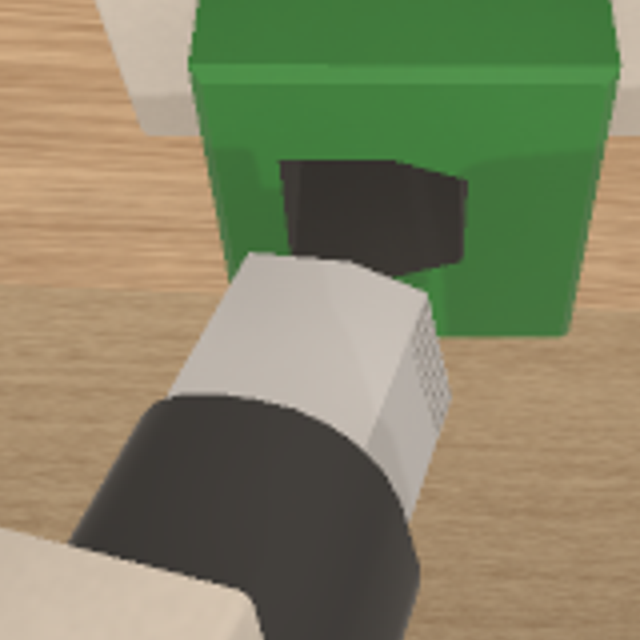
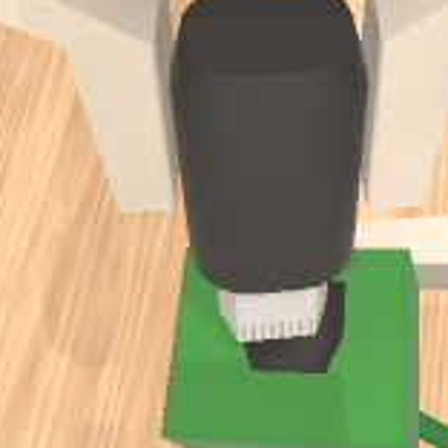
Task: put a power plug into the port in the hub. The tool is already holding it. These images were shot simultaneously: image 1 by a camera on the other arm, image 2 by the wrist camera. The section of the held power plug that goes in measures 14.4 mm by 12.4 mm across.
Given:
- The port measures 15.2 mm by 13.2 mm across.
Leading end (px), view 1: (355, 333)
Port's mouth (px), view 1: (375, 222)
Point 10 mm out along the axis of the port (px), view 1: (372, 346)
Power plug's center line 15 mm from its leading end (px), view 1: (271, 524)
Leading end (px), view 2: (272, 298)
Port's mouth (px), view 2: (291, 325)
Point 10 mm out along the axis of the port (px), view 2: (275, 304)
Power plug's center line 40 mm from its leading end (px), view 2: (268, 79)
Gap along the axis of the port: 8.5 mm
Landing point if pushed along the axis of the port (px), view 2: (285, 316)
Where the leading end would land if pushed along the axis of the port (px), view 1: (359, 229)

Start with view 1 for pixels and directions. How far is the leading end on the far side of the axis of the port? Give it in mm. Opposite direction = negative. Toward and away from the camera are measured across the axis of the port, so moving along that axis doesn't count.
1.0

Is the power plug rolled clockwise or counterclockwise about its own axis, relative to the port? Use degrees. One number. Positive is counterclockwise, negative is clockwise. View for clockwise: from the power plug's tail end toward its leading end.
13

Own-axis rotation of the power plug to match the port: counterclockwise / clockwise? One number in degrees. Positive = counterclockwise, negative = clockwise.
-13

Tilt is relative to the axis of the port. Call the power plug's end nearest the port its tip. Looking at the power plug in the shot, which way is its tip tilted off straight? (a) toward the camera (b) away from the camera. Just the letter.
b

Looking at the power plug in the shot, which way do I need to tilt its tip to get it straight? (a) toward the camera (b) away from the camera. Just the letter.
a

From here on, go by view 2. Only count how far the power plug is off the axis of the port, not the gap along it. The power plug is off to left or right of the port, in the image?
Left

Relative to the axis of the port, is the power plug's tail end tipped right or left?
Right

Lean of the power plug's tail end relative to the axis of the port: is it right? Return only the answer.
Yes
